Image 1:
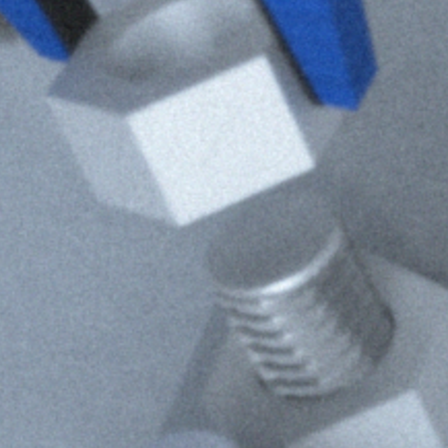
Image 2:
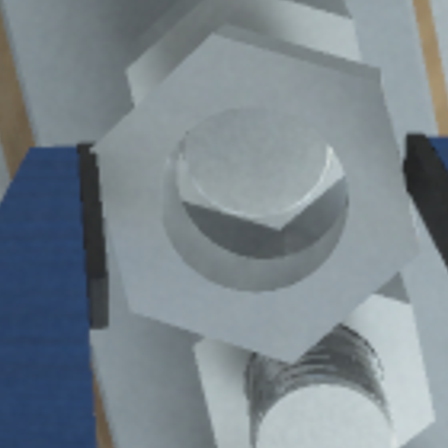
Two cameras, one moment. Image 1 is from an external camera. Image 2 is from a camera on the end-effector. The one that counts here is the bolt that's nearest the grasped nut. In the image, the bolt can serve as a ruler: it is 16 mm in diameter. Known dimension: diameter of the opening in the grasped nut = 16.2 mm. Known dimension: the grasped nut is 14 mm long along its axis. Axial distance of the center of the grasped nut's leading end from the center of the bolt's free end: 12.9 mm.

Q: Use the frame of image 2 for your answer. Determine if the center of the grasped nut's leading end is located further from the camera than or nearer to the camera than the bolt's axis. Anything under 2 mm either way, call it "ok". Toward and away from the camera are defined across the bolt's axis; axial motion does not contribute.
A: ok

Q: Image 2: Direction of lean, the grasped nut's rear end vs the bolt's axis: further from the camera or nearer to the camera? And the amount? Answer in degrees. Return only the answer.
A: 9° nearer

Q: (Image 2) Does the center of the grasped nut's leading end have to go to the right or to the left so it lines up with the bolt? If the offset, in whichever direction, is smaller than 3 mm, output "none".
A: none

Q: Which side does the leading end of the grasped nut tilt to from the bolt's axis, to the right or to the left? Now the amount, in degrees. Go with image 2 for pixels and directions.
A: 5° right

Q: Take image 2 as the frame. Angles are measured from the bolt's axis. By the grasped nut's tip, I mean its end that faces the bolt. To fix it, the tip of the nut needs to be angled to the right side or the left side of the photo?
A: It needs to be angled to the left side.
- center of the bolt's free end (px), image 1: (270,241)
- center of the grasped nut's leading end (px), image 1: (229,145)
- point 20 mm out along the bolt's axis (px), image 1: (197,102)
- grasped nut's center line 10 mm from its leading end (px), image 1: (192,65)
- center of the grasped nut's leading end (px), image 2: (262,175)
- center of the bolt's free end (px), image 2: (257,147)
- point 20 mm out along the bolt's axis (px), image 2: (264,210)
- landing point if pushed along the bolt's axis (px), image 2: (257,137)
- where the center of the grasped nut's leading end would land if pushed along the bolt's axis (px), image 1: (275,234)
